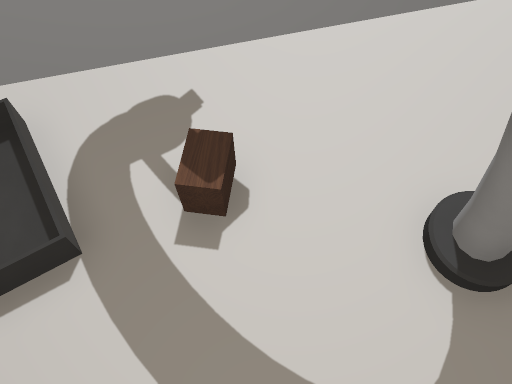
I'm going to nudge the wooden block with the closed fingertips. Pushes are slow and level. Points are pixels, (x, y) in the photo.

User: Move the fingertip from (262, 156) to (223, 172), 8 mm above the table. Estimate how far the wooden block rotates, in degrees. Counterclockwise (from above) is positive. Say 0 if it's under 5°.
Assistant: 23
